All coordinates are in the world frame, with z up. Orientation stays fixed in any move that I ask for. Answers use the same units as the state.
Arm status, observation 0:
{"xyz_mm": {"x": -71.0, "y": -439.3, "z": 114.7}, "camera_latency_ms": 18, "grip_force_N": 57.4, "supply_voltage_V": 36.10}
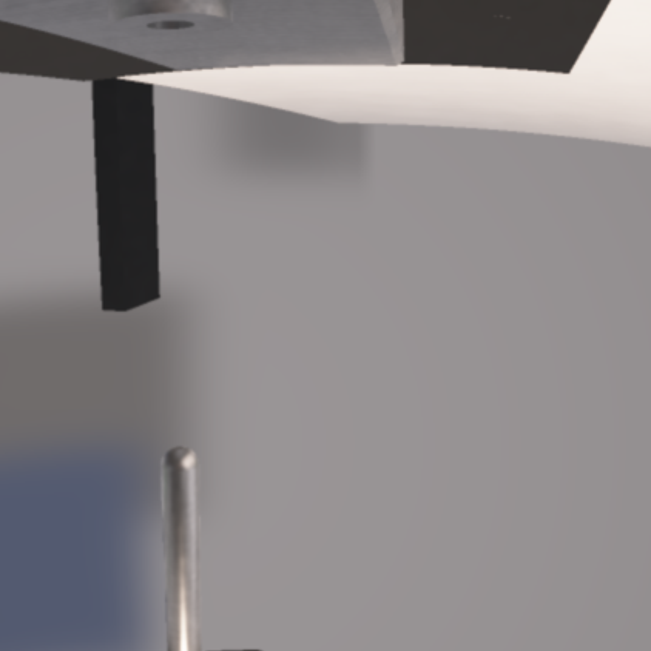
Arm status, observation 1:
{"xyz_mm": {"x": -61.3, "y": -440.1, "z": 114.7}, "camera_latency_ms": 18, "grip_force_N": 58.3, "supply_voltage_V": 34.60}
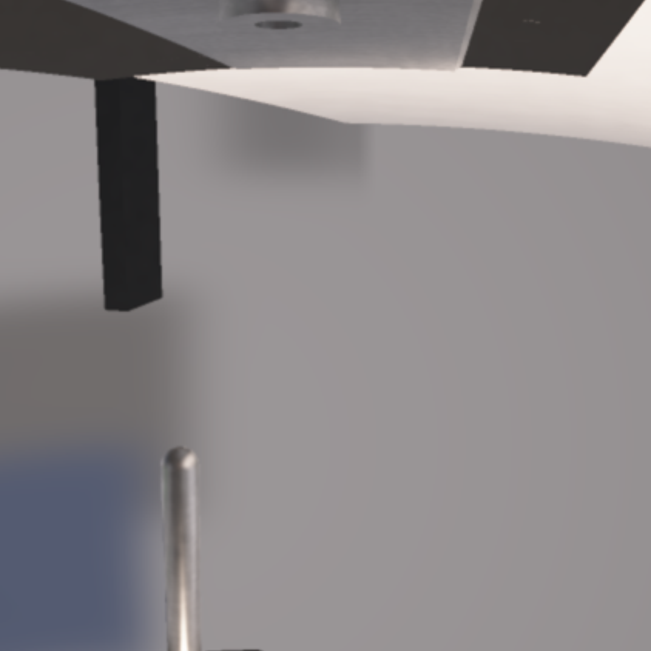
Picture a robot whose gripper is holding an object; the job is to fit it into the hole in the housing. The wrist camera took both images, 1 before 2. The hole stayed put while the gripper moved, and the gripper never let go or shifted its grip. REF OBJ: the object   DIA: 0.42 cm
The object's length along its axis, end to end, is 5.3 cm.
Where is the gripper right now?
{"x": -61.3, "y": -440.1, "z": 114.7}

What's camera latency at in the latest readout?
18 ms

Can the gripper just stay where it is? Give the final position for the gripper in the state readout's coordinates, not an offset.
{"x": -61.3, "y": -440.1, "z": 114.7}
